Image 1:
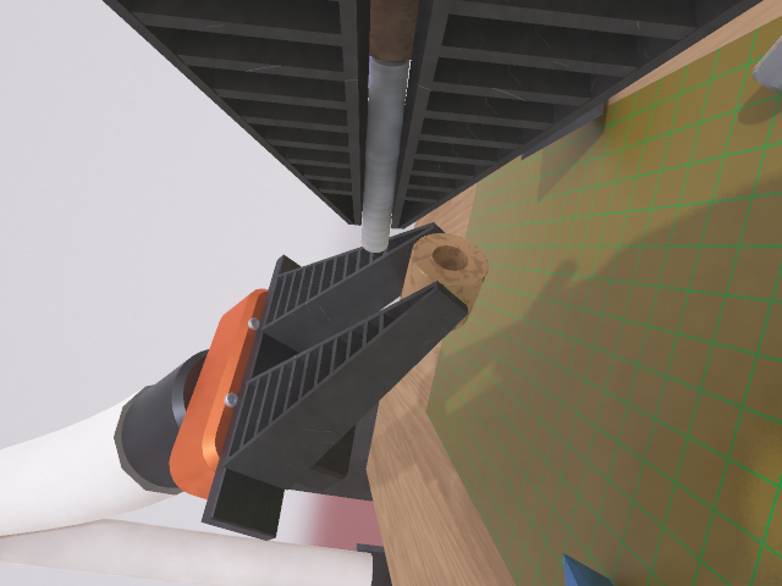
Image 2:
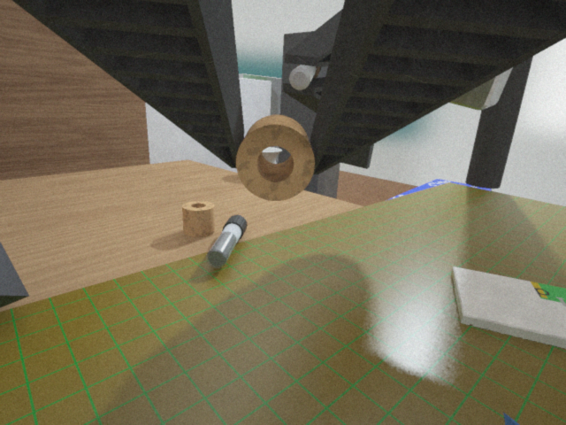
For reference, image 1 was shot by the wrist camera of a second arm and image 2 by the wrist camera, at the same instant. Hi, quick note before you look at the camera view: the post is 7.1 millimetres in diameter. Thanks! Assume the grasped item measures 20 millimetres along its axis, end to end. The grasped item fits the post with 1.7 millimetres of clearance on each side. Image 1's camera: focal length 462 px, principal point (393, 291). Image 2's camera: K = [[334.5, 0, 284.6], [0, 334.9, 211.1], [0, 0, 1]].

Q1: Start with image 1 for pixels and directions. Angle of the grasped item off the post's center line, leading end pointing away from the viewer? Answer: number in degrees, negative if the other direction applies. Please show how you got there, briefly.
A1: Leading end at (450, 257)
10 mm back along its center line: (442, 282)
If it were straight, that would be at (444, 279)
The difference has a component of 3.3 px toward the viewer
At about 2.56 px/mm, that's 3.3 / 2.56 = 1.3 mm
Its tail end leans asin(1.3 / 10) = 7° that way, so its leading end points away from the viewer
Answer: +7
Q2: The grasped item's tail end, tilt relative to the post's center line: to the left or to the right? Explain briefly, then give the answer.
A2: Leading end at (450, 257)
10 mm back along its center line: (442, 282)
If it were straight, that would be at (444, 279)
The difference has a component of 1.5 px to the left
At about 3.31 px/mm, that's 1.5 / 3.31 = 0.5 mm
Its tail end leans asin(0.5 / 10) = 3° that way, so its leading end points to the right
Answer: Left
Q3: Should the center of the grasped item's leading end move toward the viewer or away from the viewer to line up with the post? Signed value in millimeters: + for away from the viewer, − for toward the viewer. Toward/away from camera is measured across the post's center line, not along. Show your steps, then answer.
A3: Leading end at (450, 257), post at (374, 245)
Gap along the axis ≈ 7.9 mm
Pushed straight on, it lands at (455, 239)
Its miss has a component of 21.3 px away from the viewer
Scale that way ≈ 2.73 px/mm
Offset = 21.3 / 2.73 = 7.8 mm
Answer: -7.8
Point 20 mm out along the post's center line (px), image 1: (370, 290)
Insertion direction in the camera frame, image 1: [0.09, -0.59, -0.80]
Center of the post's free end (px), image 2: (299, 79)
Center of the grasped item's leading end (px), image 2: (276, 148)
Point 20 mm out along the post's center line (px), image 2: (293, 85)
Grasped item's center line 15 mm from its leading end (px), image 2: (275, 160)
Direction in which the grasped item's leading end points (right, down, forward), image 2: [-0.01, -0.40, 0.92]
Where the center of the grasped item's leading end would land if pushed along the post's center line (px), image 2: (279, 142)
